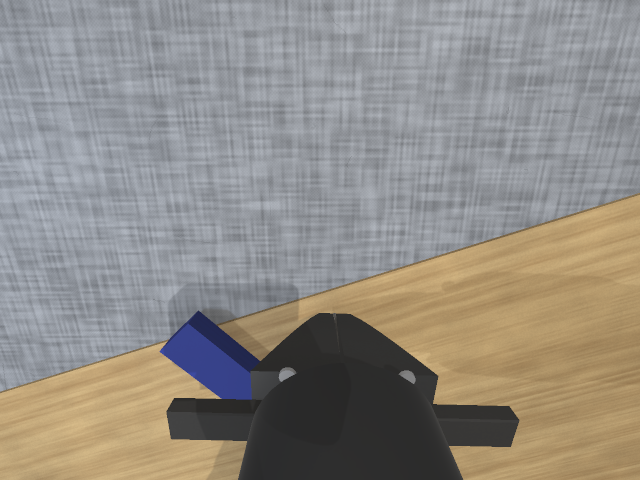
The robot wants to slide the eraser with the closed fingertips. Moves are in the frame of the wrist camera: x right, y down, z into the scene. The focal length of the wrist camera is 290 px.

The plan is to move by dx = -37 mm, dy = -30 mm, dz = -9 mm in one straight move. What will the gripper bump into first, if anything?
Nothing
